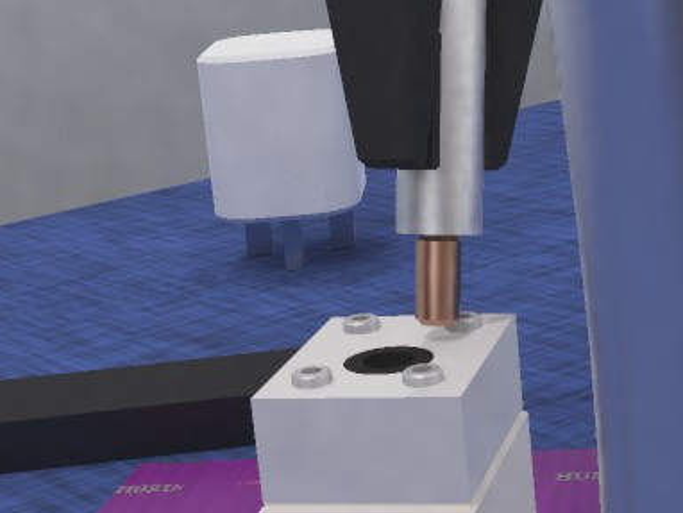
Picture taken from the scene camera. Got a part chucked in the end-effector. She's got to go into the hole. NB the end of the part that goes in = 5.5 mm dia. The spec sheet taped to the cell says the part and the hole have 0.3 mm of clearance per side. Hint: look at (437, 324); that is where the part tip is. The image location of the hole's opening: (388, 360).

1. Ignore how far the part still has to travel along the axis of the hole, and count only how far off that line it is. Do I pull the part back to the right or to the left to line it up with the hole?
left

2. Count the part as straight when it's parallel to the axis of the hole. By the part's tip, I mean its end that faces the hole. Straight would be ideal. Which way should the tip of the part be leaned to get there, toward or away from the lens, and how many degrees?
Away from the lens, 11°

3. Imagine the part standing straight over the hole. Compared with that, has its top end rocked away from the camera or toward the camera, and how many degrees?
Away from the camera, 11 degrees.

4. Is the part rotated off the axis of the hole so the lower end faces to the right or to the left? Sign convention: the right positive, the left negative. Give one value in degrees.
-6

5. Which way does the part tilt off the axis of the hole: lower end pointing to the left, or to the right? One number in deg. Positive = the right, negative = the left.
-6

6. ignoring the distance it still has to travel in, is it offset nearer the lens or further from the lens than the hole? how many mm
further from the lens, 6.0 mm

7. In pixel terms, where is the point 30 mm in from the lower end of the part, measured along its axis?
(441, 74)

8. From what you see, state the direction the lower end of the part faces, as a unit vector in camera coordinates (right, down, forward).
[-0.02, 1.00, 0.03]

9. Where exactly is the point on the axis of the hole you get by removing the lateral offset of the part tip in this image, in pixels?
(387, 344)

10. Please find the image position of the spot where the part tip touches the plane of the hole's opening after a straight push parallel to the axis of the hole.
(439, 340)
